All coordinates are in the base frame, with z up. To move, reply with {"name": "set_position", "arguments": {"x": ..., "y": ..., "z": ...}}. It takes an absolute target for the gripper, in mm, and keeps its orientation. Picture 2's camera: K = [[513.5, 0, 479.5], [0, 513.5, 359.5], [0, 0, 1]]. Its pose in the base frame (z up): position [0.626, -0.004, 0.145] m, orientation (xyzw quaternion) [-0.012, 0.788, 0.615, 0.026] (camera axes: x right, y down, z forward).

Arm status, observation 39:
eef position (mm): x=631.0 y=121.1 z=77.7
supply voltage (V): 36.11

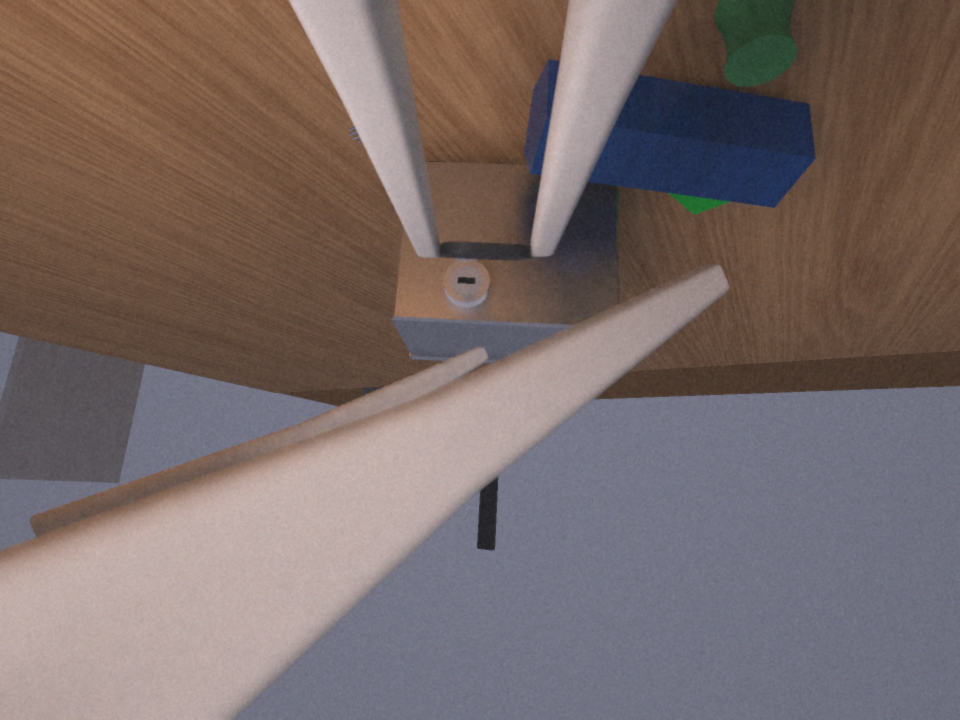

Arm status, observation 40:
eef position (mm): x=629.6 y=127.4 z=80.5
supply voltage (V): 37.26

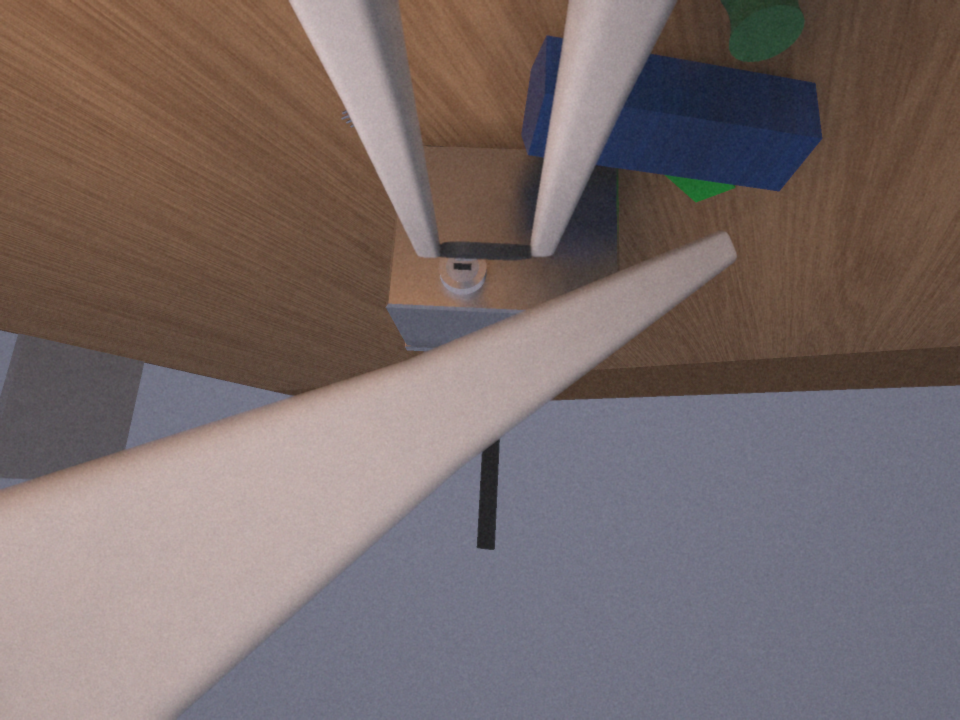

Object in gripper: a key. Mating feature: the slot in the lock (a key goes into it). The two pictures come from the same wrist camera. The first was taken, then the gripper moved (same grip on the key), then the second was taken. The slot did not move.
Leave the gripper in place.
{"name": "set_position", "arguments": {"x": 629.6, "y": 127.4, "z": 80.5}}
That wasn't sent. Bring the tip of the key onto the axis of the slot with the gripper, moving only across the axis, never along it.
{"name": "set_position", "arguments": {"x": 629.0, "y": 127.4, "z": 81.4}}
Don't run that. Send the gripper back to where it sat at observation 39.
{"name": "set_position", "arguments": {"x": 631.0, "y": 121.1, "z": 77.7}}
